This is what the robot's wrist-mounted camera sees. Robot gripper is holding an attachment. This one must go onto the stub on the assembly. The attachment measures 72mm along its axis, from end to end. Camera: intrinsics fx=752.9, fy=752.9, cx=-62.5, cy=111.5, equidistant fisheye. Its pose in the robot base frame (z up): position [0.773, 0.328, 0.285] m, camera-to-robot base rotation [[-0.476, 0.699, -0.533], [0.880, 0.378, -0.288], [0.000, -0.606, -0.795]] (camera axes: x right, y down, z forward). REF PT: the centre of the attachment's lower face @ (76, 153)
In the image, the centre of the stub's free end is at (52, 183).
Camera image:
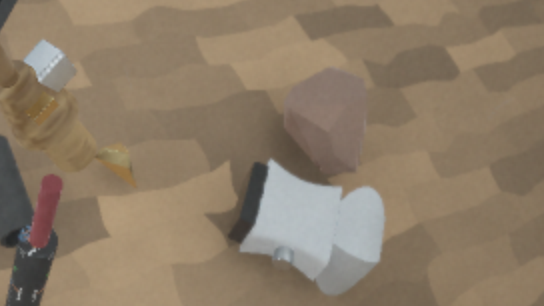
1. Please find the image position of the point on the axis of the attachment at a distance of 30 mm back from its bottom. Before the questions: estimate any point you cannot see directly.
(21, 92)
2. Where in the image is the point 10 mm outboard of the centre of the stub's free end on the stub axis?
(56, 164)
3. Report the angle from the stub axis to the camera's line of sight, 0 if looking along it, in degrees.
32.9°
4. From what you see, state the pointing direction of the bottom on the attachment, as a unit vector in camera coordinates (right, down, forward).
[0.55, 0.51, 0.66]
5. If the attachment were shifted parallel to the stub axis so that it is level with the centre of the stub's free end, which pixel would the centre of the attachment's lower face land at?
(67, 187)
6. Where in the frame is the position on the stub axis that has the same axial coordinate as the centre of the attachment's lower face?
(60, 149)
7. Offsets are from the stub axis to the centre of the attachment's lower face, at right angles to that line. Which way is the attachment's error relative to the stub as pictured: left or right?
Right
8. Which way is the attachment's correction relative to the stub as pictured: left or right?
Left
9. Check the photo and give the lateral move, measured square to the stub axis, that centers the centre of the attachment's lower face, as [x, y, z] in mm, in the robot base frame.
[0.8, -4.2, 0.0]
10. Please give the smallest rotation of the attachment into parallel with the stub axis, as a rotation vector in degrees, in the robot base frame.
[-30, -16, 0]
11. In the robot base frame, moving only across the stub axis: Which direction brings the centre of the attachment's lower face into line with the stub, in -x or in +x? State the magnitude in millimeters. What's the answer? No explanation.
+x, 1 mm
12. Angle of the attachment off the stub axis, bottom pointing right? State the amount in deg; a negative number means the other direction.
32.1
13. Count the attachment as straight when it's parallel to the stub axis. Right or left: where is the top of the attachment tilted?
left
